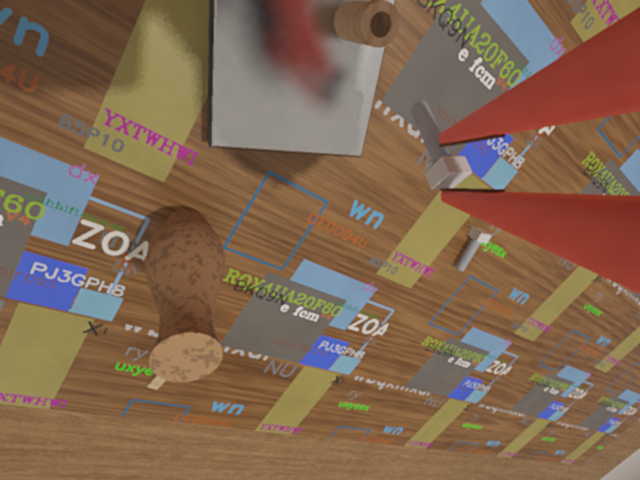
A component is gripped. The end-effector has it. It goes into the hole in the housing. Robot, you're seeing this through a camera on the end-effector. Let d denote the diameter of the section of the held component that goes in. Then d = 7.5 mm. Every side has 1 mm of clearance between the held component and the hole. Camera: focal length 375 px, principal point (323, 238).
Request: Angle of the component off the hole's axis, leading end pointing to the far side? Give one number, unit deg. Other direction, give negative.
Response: -12

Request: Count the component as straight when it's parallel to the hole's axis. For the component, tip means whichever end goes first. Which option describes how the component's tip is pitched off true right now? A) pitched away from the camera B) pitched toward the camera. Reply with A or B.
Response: B

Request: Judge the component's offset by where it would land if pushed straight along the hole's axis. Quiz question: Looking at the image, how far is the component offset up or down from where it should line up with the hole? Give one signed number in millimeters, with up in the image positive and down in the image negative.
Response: -25.3 mm

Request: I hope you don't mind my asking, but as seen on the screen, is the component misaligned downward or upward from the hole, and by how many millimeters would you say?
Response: Downward, 25.3 mm

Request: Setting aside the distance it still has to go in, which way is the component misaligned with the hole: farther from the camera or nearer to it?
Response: Farther

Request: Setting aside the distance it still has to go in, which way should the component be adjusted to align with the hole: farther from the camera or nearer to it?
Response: Nearer

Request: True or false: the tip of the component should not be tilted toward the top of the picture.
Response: True

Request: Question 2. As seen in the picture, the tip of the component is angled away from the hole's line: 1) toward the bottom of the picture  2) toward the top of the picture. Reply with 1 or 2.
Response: 2
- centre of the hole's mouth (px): (380, 24)
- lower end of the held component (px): (418, 106)
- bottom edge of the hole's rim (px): (377, 37)
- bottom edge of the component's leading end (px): (412, 112)
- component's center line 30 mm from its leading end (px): (444, 165)
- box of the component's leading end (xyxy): [410, 100, 427, 112]
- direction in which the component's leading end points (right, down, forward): [-0.26, -0.90, 0.34]
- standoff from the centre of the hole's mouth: 14.5 mm
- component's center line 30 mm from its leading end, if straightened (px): (460, 125)
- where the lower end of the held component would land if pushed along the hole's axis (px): (402, 99)
